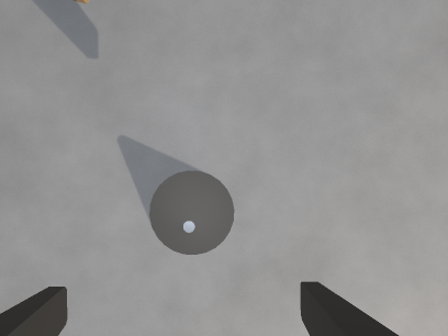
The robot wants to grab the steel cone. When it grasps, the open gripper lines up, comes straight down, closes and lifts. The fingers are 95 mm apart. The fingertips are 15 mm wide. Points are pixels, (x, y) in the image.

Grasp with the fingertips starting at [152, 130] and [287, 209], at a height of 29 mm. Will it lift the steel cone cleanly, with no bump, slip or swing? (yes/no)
no
